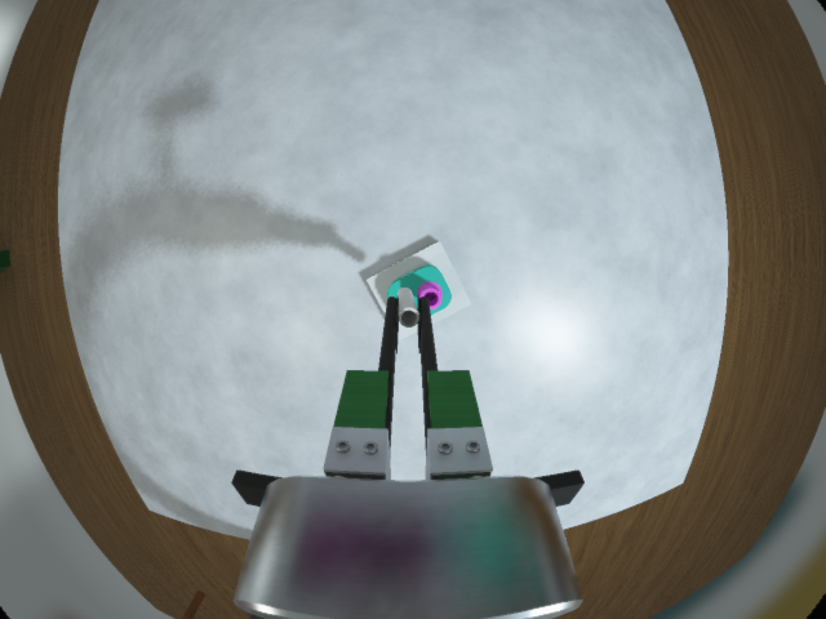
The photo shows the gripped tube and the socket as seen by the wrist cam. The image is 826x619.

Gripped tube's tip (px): (404, 294)
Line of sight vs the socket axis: 10°
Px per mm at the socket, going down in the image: 1.3
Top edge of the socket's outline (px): (430, 291)
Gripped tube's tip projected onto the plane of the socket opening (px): (405, 293)
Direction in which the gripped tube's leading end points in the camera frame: [-0.04, -0.18, 0.98]
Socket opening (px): (430, 298)

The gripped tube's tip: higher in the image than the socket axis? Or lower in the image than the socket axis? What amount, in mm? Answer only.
4.3 mm higher

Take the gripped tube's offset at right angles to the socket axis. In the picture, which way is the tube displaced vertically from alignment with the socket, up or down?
Up
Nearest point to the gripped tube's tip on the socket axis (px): (431, 300)
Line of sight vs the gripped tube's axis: 9°

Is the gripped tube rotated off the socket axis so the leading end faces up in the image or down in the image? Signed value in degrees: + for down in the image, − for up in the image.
0

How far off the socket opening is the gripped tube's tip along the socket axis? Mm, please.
Unclear when looking along the axis: roughly 0 to 25 mm. A side view would help.
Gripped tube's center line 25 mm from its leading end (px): (405, 300)
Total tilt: 4°
